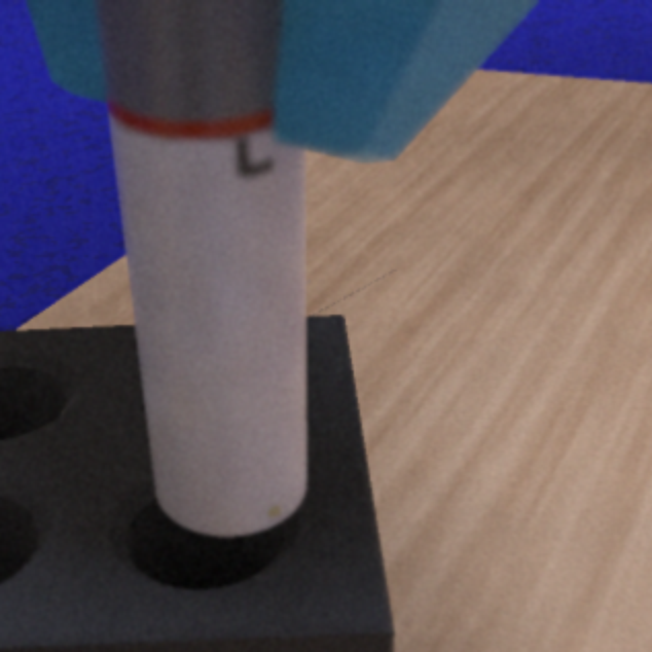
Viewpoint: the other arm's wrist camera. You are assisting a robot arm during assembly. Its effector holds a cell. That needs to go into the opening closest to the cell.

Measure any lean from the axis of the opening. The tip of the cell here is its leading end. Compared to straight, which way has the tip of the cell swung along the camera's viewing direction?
Away from the camera

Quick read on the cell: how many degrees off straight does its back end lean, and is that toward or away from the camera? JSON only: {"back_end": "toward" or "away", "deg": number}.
{"back_end": "toward", "deg": 3}

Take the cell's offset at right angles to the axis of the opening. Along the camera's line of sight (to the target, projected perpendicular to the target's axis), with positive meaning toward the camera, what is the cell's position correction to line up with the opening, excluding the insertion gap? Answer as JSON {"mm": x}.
{"mm": -2.7}

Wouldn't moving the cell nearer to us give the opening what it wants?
No

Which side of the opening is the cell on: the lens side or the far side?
the lens side

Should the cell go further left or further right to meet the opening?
left

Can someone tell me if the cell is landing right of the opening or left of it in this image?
It's landing right of it.

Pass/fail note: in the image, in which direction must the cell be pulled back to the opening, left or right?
Left
